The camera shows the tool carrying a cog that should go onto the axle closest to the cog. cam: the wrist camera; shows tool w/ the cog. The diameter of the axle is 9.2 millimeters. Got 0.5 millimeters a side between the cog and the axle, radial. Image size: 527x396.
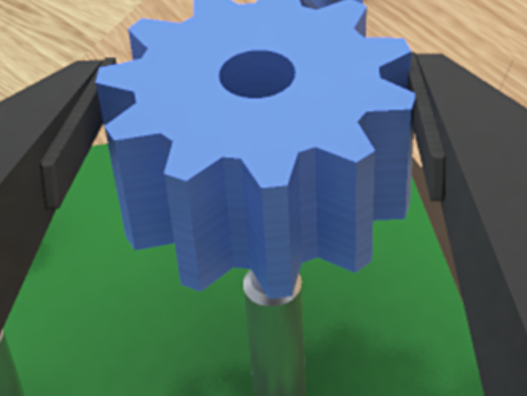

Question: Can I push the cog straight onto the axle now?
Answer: Yes. It's lined up and straight, so slide it straight on.
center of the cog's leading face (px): (264, 182)
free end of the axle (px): (272, 278)
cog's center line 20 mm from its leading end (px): (257, 75)
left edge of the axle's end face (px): (250, 279)
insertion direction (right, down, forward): [0.01, 0.78, 0.63]
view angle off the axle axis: 40 degrees
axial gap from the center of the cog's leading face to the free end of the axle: 21.3 mm
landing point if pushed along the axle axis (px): (271, 278)
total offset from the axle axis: 0.2 mm
